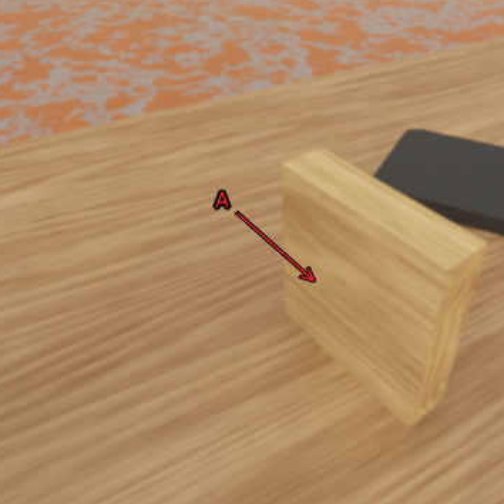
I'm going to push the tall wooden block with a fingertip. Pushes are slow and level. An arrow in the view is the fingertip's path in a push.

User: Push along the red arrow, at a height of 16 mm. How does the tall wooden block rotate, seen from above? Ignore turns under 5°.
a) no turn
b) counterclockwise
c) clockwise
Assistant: a
